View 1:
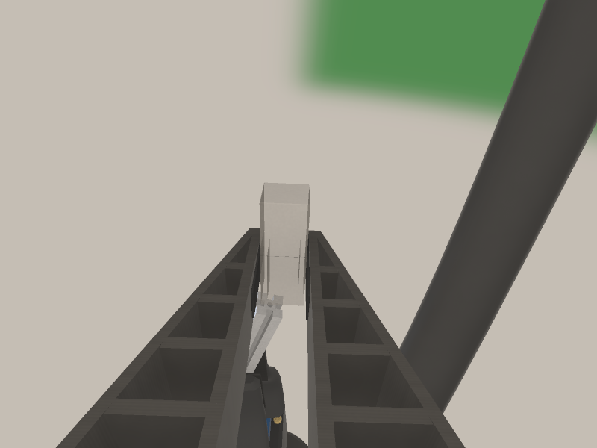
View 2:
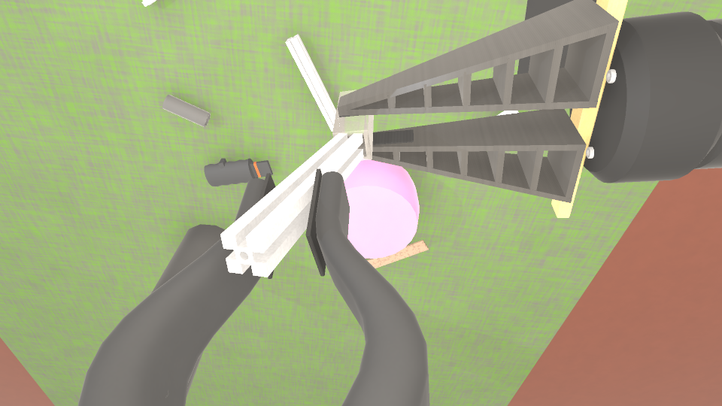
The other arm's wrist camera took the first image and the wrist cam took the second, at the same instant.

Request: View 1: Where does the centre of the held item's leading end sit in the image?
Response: x=270, y=304
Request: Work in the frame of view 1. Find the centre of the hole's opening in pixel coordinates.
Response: x=283, y=291
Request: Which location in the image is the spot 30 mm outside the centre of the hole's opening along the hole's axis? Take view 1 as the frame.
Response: x=281, y=347
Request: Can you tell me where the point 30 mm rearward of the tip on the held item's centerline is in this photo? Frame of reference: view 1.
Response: x=251, y=344
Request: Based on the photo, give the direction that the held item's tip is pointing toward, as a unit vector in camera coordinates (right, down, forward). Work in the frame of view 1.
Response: [0.32, -0.71, -0.62]
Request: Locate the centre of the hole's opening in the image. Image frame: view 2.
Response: x=352, y=147
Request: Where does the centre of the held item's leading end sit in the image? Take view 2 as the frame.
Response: x=351, y=145
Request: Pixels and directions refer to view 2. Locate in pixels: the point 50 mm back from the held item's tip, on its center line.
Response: x=304, y=193
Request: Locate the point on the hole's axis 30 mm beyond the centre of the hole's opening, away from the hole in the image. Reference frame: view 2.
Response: x=348, y=191
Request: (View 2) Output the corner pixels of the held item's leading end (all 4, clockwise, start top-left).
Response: x=338, y=133, x=362, y=133, x=363, y=157, x=340, y=156
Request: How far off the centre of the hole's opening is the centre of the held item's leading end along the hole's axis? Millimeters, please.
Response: 6 mm
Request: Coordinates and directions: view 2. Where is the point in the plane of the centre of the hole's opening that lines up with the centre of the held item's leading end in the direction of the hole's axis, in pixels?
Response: x=352, y=137
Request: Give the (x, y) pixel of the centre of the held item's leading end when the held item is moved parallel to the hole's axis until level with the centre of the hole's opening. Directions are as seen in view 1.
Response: x=270, y=291
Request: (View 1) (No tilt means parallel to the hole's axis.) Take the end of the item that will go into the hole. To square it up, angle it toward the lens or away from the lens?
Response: Away from the lens
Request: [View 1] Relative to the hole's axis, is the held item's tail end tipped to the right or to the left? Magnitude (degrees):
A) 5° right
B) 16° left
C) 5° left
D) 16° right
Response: B
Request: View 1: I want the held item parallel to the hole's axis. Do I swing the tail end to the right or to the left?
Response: right
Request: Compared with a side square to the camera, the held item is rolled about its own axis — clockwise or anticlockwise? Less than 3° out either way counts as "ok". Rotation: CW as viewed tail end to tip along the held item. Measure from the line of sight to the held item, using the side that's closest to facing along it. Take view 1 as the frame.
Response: clockwise
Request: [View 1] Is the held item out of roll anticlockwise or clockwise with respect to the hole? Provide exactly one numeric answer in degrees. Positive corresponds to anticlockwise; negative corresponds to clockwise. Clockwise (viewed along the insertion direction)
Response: -3
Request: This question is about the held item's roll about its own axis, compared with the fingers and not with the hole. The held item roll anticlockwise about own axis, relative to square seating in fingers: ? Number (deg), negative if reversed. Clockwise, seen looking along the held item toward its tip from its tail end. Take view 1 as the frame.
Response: -4
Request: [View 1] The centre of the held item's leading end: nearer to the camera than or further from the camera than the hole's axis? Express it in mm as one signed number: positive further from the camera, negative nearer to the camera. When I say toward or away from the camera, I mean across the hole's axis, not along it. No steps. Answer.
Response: 0
